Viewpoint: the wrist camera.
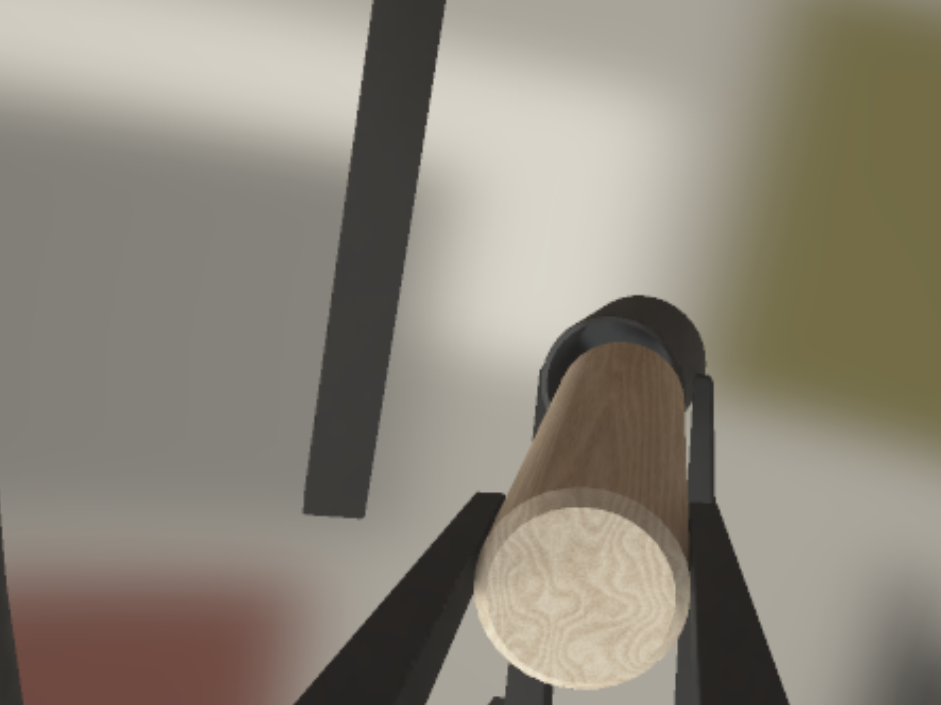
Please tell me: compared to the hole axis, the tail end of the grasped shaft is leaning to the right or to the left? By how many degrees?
9.7° right

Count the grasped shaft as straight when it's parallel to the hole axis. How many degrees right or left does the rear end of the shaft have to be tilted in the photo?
9.7° left.

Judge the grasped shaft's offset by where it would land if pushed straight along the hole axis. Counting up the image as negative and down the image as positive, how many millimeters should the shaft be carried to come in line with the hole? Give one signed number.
-1 mm

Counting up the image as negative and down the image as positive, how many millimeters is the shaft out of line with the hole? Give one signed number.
+1 mm

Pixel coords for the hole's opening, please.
[612, 388]

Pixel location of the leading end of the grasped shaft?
[621, 402]

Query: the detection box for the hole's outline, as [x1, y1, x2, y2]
[547, 321, 678, 453]

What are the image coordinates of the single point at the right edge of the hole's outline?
[678, 390]

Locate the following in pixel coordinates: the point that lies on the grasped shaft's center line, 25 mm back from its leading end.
[615, 431]

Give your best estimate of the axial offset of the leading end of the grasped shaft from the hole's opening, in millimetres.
9

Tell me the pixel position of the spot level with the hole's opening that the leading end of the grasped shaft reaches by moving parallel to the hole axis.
[629, 393]
